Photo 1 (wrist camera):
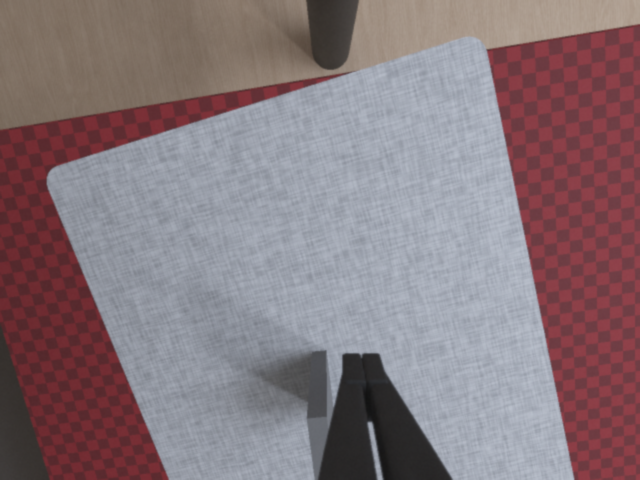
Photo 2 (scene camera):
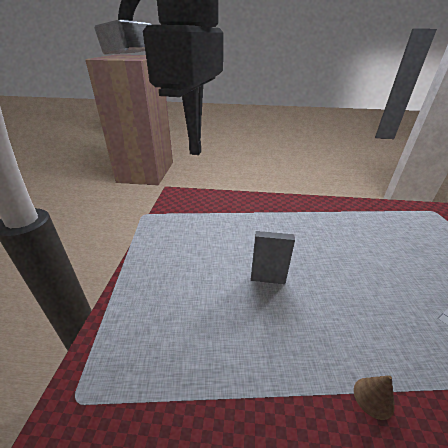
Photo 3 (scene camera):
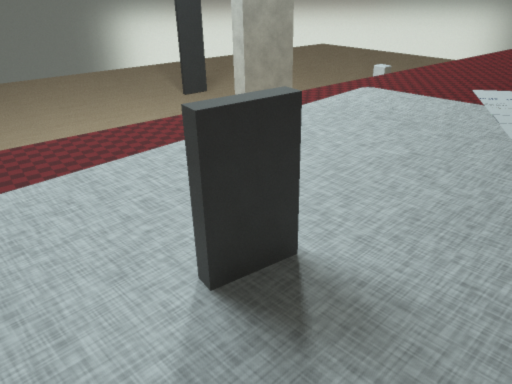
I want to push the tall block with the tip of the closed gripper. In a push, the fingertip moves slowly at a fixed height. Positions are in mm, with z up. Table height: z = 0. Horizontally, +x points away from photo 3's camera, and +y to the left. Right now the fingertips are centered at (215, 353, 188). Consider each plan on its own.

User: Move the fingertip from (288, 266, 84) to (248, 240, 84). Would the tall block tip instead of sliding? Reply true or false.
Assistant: true

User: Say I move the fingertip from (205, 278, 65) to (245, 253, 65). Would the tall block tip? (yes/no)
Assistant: yes
